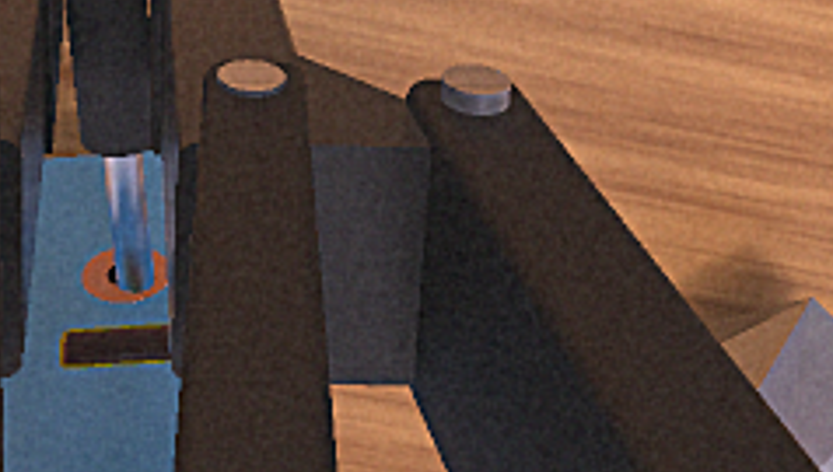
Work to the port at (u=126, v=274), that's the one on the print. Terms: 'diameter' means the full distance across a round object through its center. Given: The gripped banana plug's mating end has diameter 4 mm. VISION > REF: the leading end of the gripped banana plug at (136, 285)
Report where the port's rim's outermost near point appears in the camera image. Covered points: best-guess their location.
(127, 286)
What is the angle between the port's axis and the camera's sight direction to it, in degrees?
53.9°
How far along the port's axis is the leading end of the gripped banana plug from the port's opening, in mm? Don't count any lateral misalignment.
1.4 mm
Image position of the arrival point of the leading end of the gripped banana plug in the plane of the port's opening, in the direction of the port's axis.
(137, 296)
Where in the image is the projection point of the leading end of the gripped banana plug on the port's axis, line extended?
(125, 263)
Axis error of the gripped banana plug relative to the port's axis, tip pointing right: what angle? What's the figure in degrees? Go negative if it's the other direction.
0.0
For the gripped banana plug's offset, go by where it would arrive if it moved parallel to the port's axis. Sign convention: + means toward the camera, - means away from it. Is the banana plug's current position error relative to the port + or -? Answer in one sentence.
The error is +.
